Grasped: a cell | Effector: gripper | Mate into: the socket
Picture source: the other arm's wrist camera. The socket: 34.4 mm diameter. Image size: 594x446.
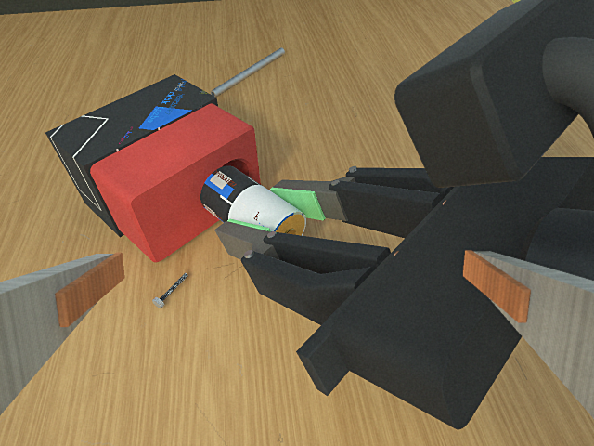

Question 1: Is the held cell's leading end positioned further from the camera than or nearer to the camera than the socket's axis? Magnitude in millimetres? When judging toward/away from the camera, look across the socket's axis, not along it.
7 mm nearer
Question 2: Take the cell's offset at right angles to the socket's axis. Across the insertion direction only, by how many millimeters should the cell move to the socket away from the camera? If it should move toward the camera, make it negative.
+7 mm
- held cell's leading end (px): (220, 188)
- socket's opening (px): (231, 184)
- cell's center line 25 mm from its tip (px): (246, 206)
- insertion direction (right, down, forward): [-0.73, -0.50, 0.46]
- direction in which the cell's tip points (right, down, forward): [-0.73, -0.50, 0.46]
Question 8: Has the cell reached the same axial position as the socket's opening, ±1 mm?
yes
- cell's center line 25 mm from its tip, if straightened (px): (246, 206)
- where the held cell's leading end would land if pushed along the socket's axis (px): (220, 188)
